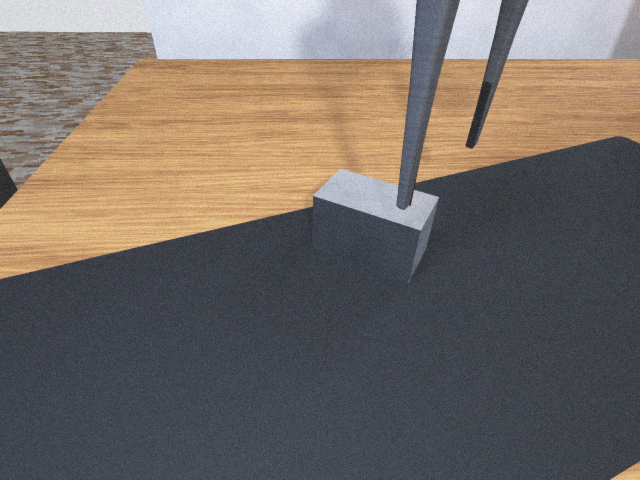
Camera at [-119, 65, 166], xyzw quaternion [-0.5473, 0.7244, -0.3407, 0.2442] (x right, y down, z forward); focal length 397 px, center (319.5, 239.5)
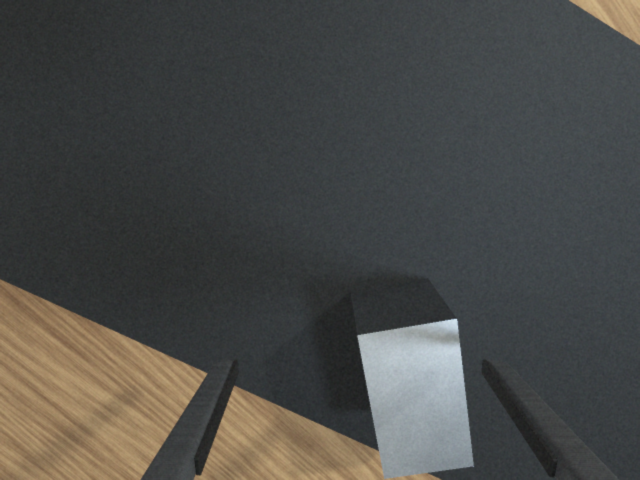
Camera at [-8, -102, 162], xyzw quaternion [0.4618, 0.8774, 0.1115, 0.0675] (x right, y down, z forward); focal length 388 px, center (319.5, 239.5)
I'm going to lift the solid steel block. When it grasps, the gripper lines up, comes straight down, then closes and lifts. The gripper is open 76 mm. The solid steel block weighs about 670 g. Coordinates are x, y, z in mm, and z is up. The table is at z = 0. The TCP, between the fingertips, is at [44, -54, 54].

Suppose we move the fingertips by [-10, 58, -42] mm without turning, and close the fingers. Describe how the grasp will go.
A finger hits the solid steel block on the way in.
